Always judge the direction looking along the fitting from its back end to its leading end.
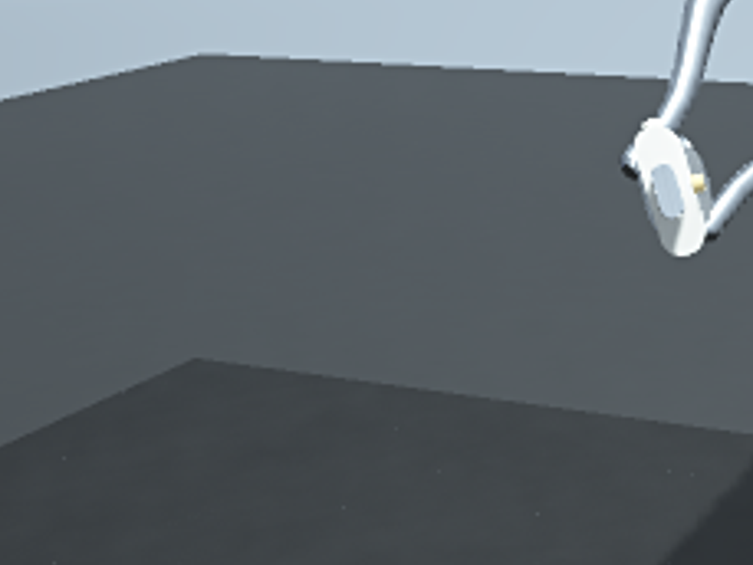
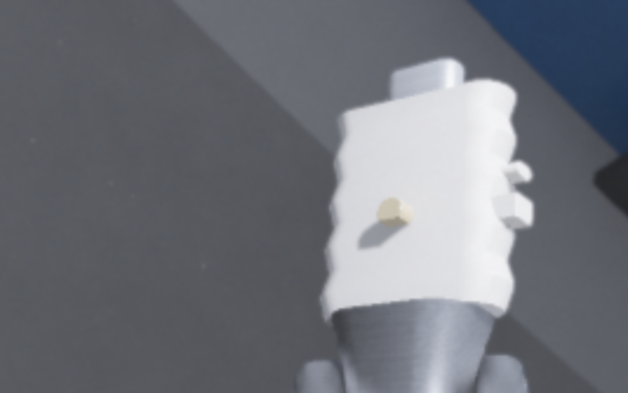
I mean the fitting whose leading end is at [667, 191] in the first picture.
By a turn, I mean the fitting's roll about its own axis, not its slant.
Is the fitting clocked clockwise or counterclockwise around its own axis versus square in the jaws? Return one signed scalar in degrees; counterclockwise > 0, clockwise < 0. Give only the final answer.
31
